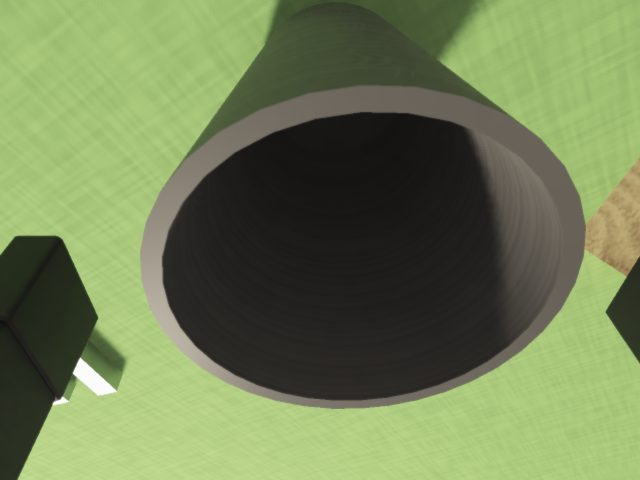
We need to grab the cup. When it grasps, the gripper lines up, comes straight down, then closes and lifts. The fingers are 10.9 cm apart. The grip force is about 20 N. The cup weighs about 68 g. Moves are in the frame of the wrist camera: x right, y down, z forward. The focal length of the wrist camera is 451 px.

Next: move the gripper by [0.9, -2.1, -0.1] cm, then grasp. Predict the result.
It's held firmly, and lifts cleanly.

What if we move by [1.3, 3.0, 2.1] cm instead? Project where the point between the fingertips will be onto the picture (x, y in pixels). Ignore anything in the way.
[404, 392]

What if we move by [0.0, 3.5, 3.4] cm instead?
[348, 393]
